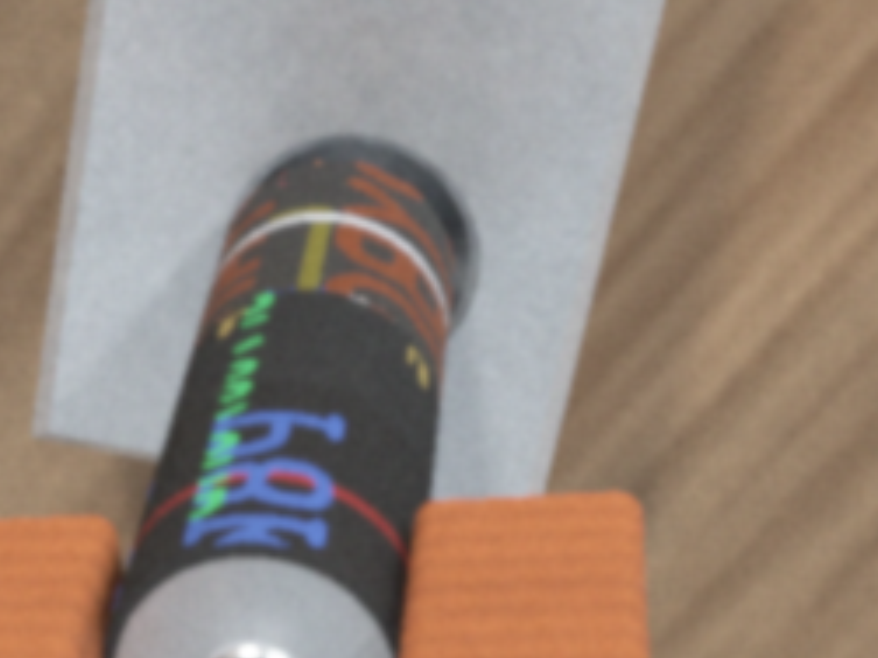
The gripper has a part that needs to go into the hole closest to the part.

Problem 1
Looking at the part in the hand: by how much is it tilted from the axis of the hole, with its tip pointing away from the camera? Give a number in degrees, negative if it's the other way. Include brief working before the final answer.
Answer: Tip at (337, 269)
30 mm back along its center line: (293, 488)
If it were straight, that would be at (296, 485)
The difference has a component of 3.2 px farther from the camera
At about 17.35 px/mm, that's 3.2 / 17.35 = 0.2 mm
Its tail end leans asin(0.2 / 30) = 0° that way
=> 0
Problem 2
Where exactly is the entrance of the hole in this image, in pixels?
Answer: (351, 259)
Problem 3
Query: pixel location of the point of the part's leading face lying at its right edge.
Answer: (451, 291)
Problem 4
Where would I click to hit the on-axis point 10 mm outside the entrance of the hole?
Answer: (340, 322)
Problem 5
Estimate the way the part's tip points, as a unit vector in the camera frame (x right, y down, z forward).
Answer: [0.09, -0.52, 0.85]
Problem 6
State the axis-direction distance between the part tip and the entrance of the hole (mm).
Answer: 2.4
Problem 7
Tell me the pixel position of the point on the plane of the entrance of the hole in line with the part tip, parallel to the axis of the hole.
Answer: (340, 255)
